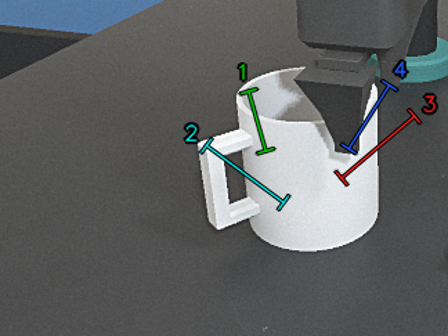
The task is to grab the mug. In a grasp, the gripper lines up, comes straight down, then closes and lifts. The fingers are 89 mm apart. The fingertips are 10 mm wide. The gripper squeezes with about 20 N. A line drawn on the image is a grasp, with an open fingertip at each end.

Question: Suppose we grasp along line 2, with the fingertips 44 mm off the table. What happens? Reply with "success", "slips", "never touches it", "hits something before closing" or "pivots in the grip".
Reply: success
